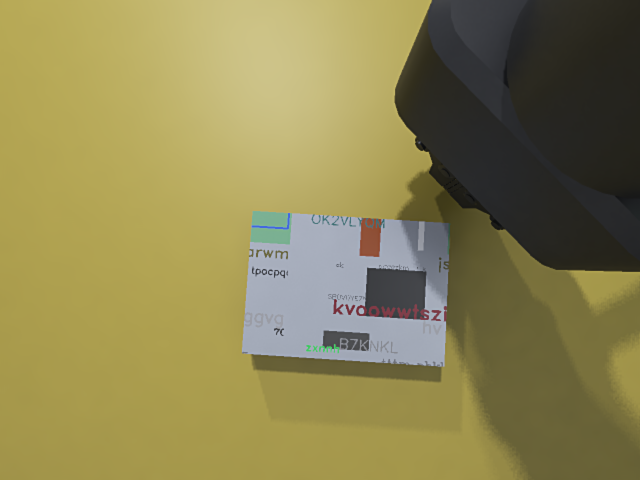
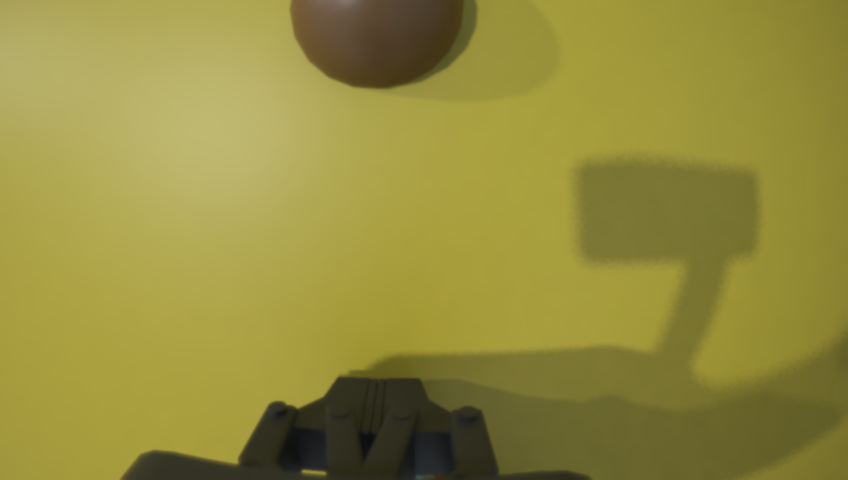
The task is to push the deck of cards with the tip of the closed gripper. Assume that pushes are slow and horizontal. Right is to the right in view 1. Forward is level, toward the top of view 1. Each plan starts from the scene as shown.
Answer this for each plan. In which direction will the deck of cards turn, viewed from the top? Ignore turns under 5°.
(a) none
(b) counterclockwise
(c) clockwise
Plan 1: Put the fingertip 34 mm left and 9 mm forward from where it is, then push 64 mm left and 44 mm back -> b
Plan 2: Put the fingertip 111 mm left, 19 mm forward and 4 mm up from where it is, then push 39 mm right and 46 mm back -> b
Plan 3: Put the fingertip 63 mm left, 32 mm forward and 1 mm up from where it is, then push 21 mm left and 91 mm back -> b
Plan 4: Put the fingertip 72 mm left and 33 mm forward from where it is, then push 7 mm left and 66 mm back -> b
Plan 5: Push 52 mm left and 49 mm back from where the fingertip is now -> c
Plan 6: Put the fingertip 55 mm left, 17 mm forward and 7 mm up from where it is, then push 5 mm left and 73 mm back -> b
